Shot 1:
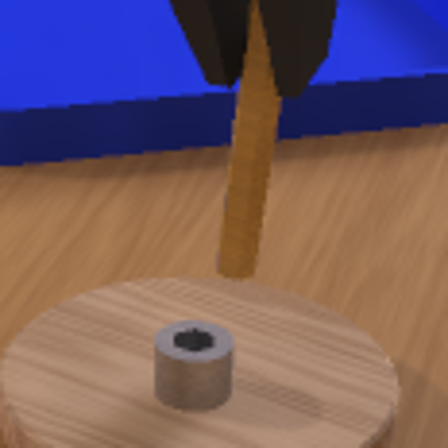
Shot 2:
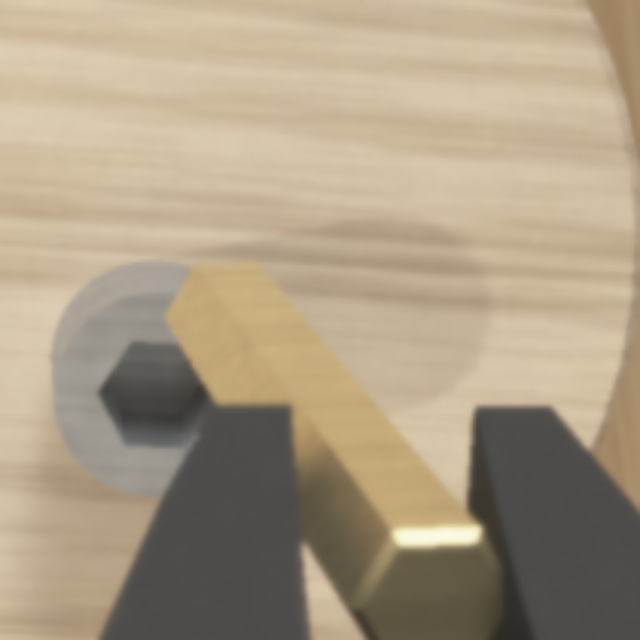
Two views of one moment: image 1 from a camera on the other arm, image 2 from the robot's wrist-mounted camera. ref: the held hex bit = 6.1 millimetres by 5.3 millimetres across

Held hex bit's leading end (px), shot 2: (224, 313)
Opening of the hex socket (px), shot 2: (159, 395)
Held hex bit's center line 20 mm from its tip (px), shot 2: (302, 422)
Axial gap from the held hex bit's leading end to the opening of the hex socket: 9 mm
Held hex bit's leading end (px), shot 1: (234, 270)
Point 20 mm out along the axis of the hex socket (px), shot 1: (199, 212)
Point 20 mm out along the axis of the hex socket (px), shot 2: (182, 501)
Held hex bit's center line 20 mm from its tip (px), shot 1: (253, 142)
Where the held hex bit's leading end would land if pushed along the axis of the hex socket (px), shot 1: (231, 326)
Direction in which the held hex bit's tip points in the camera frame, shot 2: [-0.19, -0.28, 0.94]
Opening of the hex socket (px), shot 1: (194, 340)
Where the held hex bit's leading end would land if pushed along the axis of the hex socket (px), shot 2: (211, 277)
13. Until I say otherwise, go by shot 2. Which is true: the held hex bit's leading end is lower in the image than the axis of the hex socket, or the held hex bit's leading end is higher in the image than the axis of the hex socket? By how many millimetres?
6 mm higher
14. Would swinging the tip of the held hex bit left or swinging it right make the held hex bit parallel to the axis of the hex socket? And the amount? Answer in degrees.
5° right
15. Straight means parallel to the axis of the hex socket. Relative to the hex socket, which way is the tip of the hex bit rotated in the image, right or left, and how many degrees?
Left, 5 degrees
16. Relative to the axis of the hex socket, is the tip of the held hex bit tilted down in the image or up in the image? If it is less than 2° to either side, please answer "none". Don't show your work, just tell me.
none
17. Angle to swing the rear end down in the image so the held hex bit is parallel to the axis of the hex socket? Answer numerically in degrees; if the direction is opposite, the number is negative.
-1
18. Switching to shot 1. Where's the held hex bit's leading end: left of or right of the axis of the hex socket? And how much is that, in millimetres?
5 mm right
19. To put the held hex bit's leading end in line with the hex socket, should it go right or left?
Left
